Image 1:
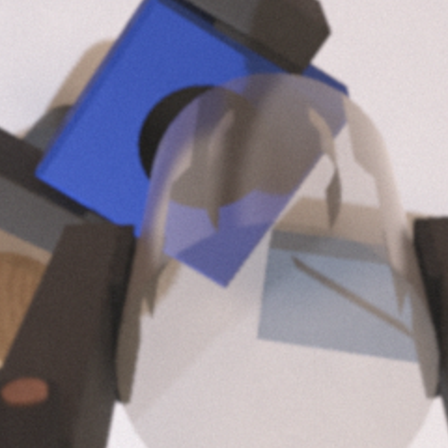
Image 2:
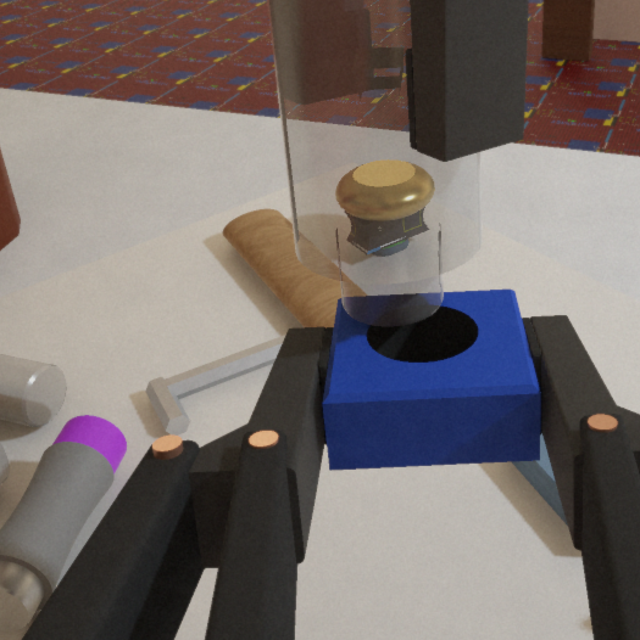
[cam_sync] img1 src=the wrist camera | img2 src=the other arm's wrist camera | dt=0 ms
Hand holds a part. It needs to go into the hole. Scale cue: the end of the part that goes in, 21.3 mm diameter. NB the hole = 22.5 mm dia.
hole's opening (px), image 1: (204, 147)
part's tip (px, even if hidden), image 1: (272, 154)
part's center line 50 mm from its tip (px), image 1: (275, 297)
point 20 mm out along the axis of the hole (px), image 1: (199, 195)
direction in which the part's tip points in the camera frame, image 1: [0.01, -0.30, 0.95]
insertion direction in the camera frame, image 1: [0.01, -0.30, 0.95]
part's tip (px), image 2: (393, 302)
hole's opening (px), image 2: (422, 332)
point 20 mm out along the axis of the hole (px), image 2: (417, 241)
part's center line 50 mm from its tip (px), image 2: (377, 68)
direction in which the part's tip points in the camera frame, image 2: [0.05, 0.92, 0.38]
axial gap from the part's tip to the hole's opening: 1.9 mm
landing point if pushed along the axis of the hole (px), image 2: (393, 309)
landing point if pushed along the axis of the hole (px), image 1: (271, 150)
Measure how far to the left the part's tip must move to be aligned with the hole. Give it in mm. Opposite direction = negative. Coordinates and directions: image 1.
11.4
